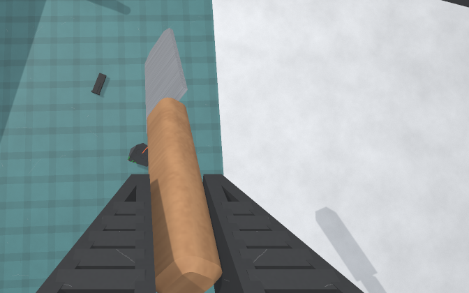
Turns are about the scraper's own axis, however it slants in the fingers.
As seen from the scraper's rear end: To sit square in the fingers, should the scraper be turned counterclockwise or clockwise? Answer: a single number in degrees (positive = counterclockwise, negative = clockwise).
32
